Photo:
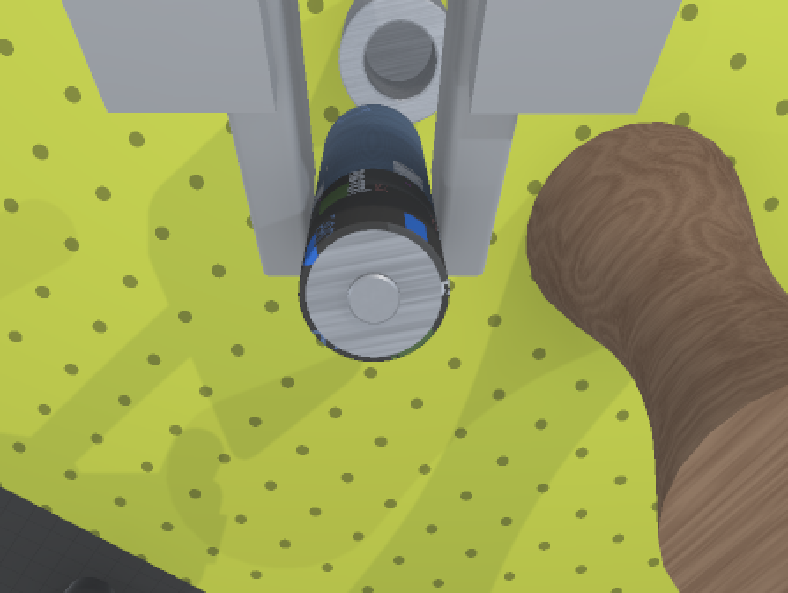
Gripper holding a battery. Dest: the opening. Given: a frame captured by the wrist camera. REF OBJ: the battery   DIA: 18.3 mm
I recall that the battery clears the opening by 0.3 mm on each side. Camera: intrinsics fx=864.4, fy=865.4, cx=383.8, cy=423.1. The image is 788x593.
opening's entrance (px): (400, 61)
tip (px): (373, 155)
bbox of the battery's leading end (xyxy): [323, 103, 422, 203]
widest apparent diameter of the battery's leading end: 100 px
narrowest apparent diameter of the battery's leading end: 98 px

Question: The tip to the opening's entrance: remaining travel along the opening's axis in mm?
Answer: Hard to tell from nearly end-on: about 72 to 97 mm. A side view would help.
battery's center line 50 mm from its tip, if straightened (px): (373, 261)
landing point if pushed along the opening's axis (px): (372, 69)

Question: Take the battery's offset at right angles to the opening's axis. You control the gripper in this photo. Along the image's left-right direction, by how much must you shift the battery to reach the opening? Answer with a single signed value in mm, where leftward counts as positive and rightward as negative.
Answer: -7.1 mm

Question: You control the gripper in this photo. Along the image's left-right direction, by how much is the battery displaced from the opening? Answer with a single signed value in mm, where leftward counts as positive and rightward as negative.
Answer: +7.1 mm

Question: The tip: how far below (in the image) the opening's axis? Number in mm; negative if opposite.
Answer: 2.0

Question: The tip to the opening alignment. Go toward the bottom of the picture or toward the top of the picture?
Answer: up

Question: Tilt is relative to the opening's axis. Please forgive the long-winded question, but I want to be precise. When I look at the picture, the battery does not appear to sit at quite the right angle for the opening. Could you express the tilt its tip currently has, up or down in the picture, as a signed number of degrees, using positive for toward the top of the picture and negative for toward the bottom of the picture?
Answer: -2°

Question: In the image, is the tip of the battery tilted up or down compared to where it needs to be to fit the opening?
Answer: down

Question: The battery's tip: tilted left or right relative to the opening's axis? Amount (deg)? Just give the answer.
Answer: 0 degrees
